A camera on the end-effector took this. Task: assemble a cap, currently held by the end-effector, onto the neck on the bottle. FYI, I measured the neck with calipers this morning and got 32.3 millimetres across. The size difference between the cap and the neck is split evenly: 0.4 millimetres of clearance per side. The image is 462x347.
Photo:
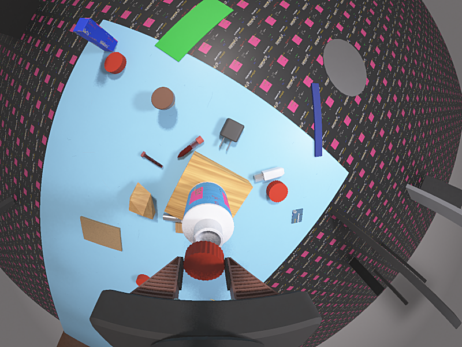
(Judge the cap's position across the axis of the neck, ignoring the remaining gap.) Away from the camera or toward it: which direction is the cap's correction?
Toward the camera.

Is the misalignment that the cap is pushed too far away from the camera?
Yes

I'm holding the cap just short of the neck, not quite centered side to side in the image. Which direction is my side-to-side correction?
Rightward.

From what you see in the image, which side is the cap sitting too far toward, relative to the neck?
The left

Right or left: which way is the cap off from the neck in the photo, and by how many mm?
Left, 4.0 mm
